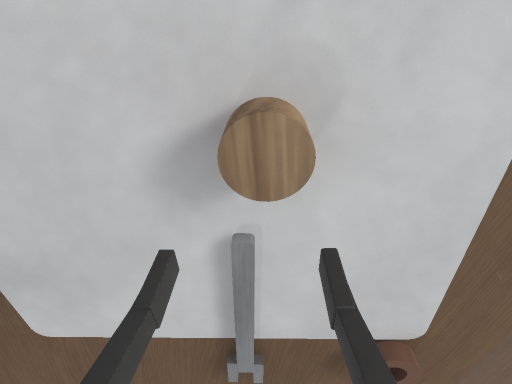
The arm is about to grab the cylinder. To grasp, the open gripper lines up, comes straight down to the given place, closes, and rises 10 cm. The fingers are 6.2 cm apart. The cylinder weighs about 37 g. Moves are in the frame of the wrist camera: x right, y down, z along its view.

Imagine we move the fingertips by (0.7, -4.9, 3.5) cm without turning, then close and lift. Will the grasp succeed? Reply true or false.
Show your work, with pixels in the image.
Open fingertips: (206, 158) and (317, 155)
Their height above the table: 1.9 cm
Way in: clear.
The fingers overlap it by 1.1 cm from their tips.
Width at the pads: 5.0 cm
Once gripped, the pads press on it head-on.
Weight: about 37 g
Center of mass: (266, 149), 0.3 cm horizontally from the middle of where it's gripped
The pads can hold that.
Answer: true

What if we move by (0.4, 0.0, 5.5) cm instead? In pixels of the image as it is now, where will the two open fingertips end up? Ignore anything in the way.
(207, 238) and (305, 237)

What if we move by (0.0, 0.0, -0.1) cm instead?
(176, 260) and (320, 259)
